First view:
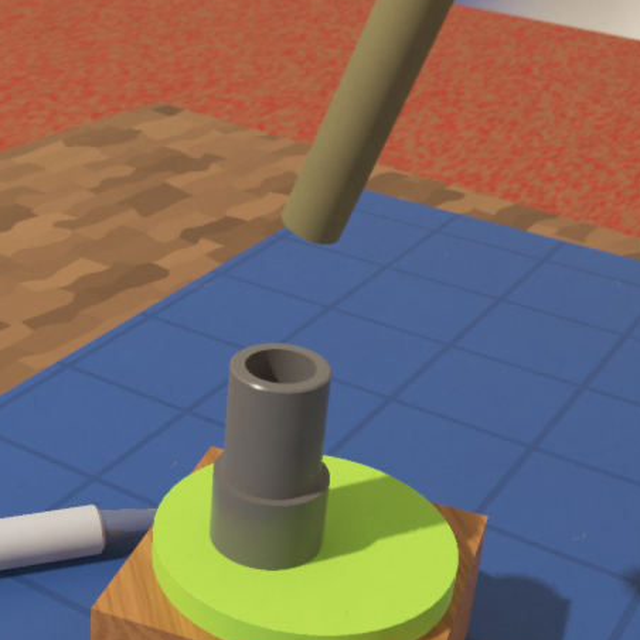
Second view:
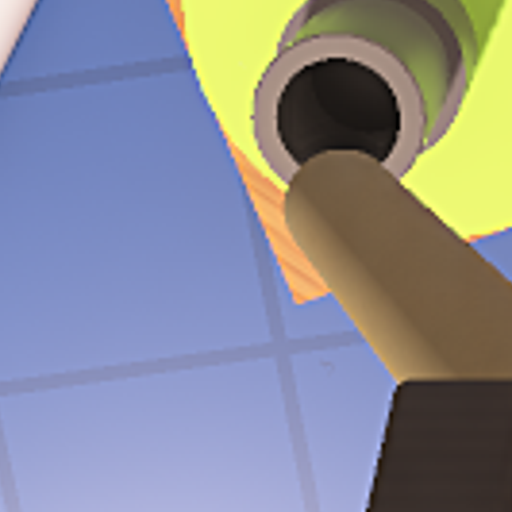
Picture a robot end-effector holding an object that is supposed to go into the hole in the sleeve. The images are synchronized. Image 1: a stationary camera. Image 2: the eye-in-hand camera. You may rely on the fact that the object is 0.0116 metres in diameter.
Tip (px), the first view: [311, 225]
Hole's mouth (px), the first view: [280, 365]
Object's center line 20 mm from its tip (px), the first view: [353, 133]
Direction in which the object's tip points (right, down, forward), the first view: [-0.31, 0.77, 0.56]
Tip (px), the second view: [341, 206]
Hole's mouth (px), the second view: [338, 119]
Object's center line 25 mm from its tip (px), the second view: [386, 256]
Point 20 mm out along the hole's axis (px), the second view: [308, 160]
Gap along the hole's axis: 32.2 mm
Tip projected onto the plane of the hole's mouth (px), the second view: [384, 133]
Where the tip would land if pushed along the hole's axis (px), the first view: [296, 378]
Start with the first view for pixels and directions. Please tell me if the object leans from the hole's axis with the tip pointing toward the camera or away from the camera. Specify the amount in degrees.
7.7 degrees away
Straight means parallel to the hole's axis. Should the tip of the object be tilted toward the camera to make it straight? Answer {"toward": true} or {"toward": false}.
{"toward": true}
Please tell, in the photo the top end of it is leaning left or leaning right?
right
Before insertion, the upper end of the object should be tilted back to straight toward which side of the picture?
Left
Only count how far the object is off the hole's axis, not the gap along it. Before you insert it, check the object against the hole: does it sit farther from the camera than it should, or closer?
Closer
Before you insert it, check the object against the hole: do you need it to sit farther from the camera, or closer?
Farther
